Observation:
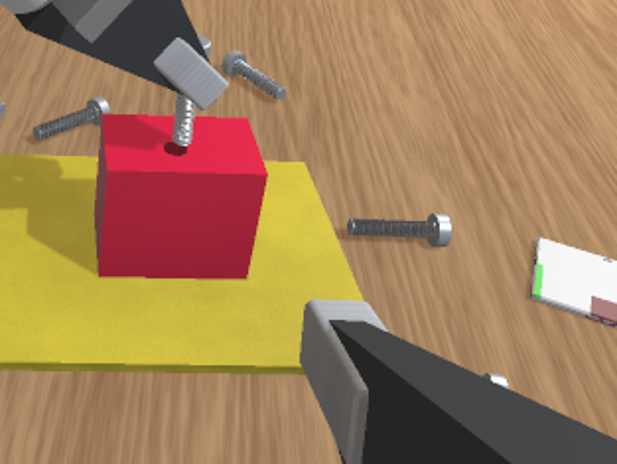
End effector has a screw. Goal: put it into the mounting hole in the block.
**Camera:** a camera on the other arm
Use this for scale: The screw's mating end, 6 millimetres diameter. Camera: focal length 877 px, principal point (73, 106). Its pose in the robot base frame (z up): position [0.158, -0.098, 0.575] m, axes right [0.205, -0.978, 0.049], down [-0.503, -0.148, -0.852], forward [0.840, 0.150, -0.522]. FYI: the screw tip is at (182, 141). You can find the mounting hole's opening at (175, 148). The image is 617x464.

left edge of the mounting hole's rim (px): (163, 147)
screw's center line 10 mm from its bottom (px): (184, 112)
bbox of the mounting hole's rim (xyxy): [163, 141, 187, 155]
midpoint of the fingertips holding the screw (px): (195, 78)
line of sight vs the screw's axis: 61.0°
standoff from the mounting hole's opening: 2 mm
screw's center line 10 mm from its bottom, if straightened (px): (185, 113)
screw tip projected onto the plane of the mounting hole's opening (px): (181, 148)
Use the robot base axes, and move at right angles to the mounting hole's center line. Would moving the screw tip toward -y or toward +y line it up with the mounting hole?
+y
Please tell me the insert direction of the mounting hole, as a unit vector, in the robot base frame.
[0.00, 0.00, -1.00]
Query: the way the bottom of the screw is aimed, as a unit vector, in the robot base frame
[-0.07, -0.04, -1.00]
